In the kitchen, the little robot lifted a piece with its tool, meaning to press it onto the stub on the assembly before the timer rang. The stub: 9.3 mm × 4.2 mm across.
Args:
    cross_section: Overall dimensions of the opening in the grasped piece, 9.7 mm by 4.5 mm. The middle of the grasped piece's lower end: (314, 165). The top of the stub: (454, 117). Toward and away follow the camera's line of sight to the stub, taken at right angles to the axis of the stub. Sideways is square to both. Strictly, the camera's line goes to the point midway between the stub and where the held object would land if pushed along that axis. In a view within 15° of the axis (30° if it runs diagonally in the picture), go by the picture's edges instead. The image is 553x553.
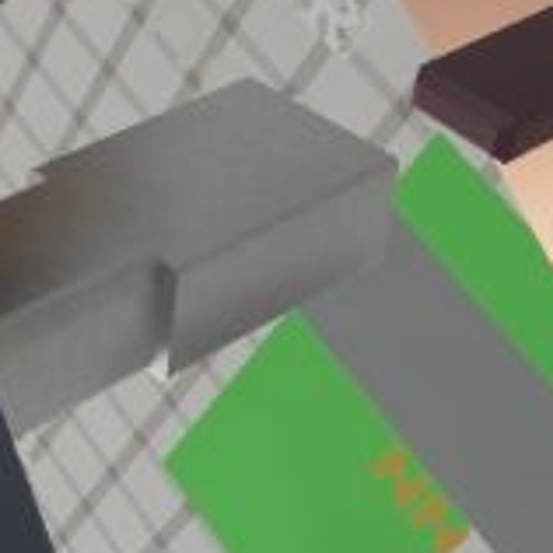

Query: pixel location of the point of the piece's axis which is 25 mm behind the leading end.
(65, 286)
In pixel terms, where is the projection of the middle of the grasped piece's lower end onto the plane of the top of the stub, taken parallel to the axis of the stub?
(434, 107)
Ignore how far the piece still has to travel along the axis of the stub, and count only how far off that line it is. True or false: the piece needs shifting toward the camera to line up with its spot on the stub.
True
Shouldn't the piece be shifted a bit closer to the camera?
Yes
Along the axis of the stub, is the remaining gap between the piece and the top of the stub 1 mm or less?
No
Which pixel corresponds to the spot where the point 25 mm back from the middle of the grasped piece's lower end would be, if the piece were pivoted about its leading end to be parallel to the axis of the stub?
(62, 285)
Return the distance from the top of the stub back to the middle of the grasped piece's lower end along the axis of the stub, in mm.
14.2 mm
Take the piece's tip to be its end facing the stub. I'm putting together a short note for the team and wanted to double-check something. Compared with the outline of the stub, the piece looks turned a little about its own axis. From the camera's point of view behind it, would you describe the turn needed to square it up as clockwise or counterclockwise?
Clockwise
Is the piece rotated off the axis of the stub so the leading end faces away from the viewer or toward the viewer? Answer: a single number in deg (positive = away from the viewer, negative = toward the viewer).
1
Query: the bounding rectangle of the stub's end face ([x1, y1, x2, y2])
[408, 76, 504, 160]
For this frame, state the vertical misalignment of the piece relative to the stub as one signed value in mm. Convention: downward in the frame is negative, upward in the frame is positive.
+1.3 mm
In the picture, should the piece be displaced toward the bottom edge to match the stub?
Yes
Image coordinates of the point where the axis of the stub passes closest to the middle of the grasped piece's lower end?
(334, 176)
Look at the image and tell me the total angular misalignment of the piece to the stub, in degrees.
1°
